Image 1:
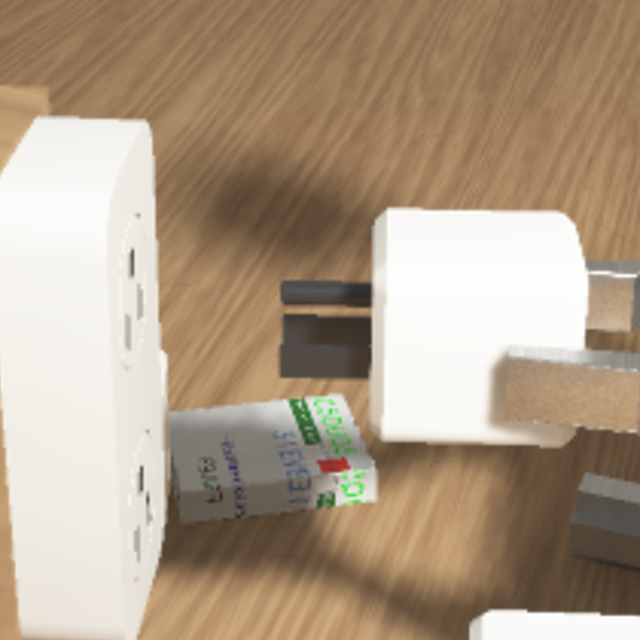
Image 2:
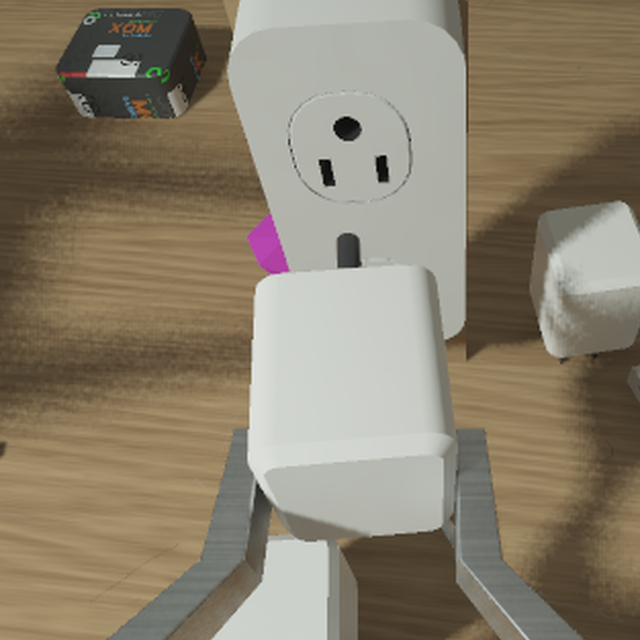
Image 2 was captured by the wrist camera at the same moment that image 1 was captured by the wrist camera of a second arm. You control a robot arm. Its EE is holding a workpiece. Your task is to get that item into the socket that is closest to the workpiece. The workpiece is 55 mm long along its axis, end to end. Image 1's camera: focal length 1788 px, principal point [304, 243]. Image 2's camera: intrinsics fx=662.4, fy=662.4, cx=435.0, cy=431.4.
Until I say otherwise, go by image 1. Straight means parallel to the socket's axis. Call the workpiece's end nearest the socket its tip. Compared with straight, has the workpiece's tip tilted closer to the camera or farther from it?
Closer to the camera.
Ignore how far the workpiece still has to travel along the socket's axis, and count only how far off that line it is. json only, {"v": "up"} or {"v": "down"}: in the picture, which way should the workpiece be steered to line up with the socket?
{"v": "up"}
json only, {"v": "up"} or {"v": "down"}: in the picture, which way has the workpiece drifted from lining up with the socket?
{"v": "down"}
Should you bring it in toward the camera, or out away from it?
In toward the camera
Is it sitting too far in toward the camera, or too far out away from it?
Too far out away from it
